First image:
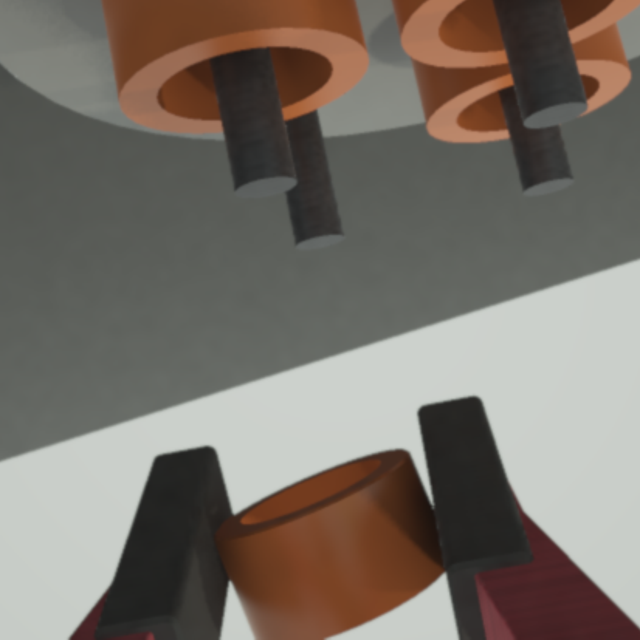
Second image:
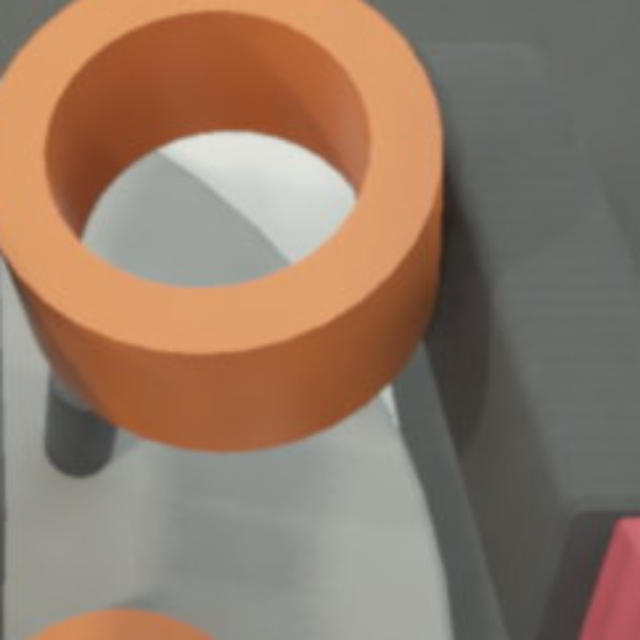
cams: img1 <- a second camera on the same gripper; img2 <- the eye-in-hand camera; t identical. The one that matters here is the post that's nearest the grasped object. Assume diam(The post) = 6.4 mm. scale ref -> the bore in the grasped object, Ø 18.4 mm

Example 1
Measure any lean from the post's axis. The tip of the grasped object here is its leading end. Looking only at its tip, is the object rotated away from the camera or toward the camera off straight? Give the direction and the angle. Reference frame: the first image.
Toward the camera, 9°
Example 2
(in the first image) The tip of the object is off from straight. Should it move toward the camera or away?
away
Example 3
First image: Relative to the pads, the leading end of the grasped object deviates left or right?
Left
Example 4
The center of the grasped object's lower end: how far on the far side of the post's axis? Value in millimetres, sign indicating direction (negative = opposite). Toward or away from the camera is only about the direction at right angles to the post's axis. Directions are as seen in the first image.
-0.6
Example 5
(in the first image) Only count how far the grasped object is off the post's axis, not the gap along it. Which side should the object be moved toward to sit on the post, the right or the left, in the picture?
right
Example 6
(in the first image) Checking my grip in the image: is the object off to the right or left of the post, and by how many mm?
Left, 7.2 mm
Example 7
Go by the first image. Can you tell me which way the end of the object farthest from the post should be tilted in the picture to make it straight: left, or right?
Left
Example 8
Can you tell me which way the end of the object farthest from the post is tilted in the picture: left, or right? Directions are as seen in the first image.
Right
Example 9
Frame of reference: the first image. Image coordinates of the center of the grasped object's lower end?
(311, 490)
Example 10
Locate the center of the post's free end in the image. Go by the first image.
(320, 242)
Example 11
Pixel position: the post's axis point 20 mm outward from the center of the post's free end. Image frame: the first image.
(352, 395)
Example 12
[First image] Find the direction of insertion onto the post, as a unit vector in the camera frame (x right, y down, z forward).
[-0.20, -0.96, 0.20]
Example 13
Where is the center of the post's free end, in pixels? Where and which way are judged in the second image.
(89, 369)
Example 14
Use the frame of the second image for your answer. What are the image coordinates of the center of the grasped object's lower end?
(225, 257)
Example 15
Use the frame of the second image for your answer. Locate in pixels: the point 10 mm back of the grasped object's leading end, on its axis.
(210, 175)
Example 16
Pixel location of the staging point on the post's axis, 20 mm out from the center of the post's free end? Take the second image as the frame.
(101, 290)
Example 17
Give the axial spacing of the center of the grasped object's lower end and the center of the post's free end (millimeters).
30.3
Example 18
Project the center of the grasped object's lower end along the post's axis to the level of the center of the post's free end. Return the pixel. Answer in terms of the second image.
(183, 384)
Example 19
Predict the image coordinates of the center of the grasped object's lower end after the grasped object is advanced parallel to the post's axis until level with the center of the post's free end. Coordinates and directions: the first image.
(264, 252)
